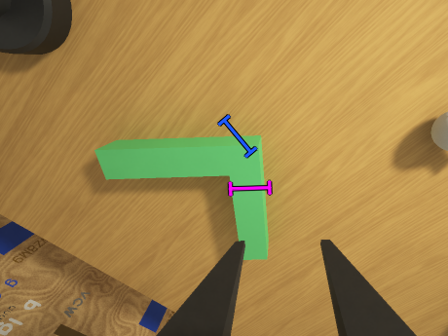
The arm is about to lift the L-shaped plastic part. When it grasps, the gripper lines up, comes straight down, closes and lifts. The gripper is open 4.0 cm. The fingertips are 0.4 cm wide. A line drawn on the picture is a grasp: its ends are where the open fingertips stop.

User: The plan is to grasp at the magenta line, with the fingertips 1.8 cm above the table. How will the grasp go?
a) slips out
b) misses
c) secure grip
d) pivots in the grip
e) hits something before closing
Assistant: c
